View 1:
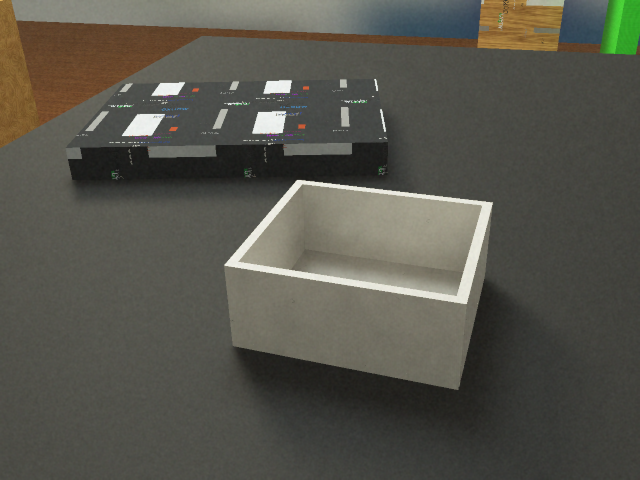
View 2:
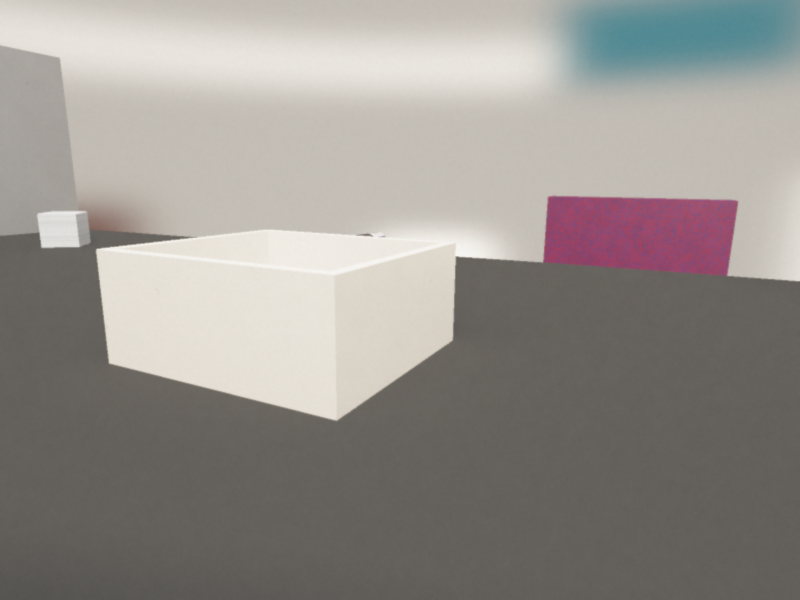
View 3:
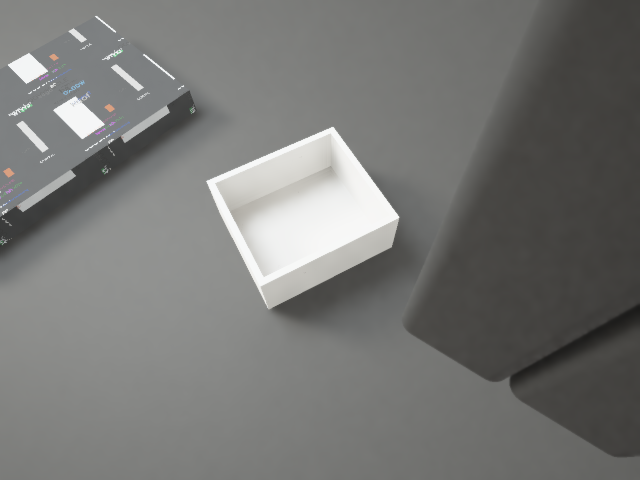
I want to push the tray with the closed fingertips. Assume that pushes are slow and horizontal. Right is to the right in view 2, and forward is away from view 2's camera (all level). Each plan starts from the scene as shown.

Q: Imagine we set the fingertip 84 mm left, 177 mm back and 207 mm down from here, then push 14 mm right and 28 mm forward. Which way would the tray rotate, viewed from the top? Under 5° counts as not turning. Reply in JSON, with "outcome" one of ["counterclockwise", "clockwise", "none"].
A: {"outcome": "counterclockwise"}

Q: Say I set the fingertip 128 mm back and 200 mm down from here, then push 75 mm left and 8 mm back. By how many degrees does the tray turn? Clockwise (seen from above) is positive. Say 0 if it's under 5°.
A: 16

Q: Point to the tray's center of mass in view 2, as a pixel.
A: [292, 312]
